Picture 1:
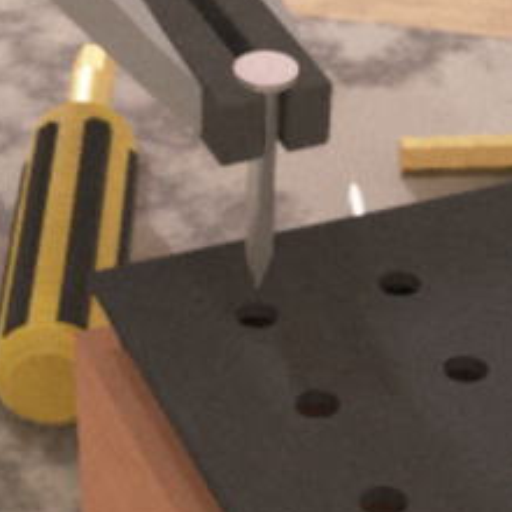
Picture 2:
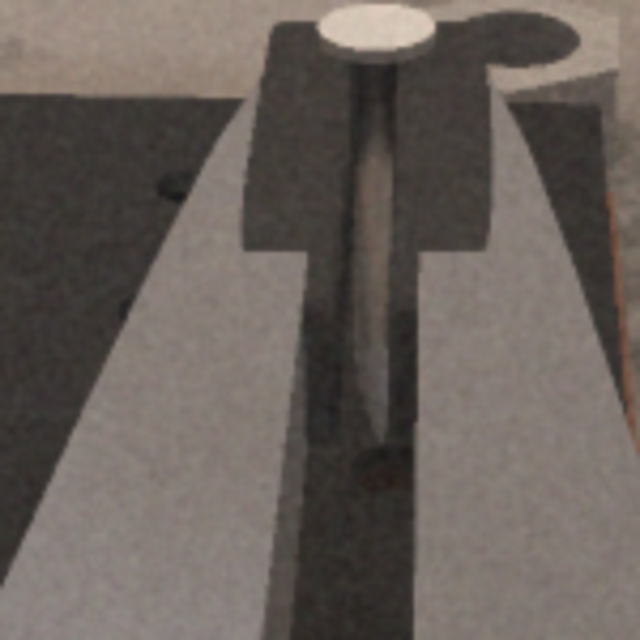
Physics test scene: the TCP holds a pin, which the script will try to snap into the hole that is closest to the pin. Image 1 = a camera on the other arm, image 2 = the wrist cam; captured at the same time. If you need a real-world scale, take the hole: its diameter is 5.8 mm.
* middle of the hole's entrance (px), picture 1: [256, 315]
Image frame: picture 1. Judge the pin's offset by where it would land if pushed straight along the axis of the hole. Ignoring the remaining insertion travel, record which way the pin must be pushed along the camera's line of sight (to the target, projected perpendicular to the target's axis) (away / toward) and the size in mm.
Toward, 1.5 mm
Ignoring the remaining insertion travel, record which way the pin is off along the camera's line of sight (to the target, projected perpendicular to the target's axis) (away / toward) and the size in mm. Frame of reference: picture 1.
Away, 1.5 mm
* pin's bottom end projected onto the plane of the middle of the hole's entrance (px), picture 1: [257, 308]
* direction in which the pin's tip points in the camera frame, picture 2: [0.00, 0.94, 0.35]
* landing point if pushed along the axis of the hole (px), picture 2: [381, 480]
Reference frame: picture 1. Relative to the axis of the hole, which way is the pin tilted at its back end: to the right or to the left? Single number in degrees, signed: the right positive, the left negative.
+1
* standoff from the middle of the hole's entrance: 3.5 mm
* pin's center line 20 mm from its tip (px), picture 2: [378, 187]
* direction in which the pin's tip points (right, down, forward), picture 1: [0.00, 0.71, 0.70]
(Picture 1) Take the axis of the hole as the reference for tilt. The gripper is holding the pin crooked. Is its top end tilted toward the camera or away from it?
toward
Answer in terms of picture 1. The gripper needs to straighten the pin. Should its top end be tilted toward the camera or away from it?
away
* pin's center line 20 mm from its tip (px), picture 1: [262, 153]
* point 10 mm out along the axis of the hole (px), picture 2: [390, 351]
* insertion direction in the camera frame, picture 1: [0.01, 0.73, 0.68]
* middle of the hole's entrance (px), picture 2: [390, 468]
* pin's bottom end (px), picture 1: [257, 286]
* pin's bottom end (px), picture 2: [380, 439]
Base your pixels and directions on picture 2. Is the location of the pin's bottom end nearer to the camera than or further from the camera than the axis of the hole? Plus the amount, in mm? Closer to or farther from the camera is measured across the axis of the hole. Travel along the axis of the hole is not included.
nearer, 1.3 mm
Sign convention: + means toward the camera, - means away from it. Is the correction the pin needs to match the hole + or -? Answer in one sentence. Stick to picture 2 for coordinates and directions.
The correction is -.
